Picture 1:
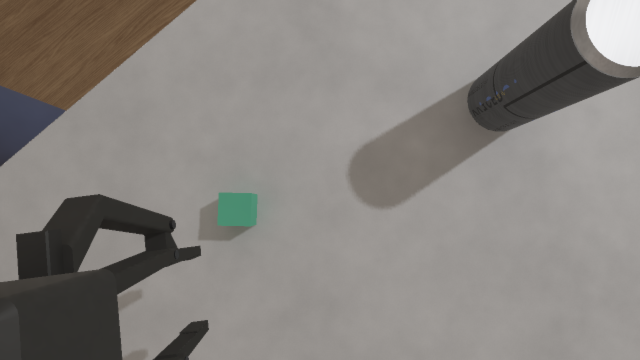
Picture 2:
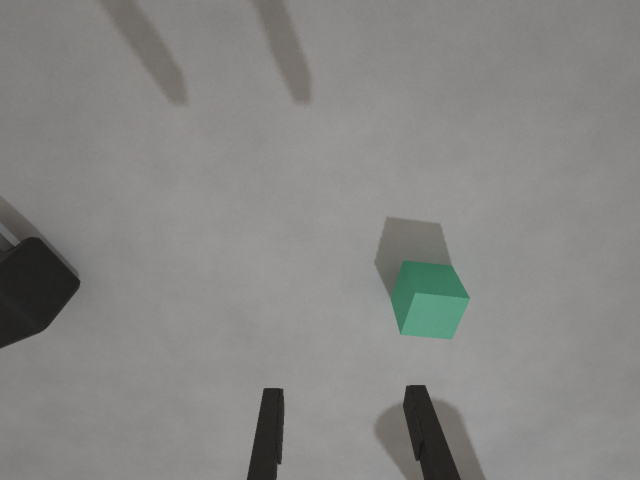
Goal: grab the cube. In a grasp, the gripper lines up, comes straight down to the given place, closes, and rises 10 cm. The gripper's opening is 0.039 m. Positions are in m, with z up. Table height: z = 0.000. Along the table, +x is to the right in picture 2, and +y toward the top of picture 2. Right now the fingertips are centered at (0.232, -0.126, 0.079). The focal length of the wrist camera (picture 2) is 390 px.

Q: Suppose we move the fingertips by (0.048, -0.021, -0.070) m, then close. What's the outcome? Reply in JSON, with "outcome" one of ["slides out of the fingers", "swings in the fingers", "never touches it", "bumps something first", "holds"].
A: {"outcome": "holds"}

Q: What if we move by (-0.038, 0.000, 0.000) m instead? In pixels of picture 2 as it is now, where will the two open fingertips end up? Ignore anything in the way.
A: (163, 401) and (285, 398)

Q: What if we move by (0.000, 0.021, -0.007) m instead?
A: (281, 336) and (407, 333)

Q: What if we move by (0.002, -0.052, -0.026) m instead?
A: (296, 423) and (383, 421)

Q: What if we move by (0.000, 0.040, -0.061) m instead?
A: (287, 203) and (383, 202)
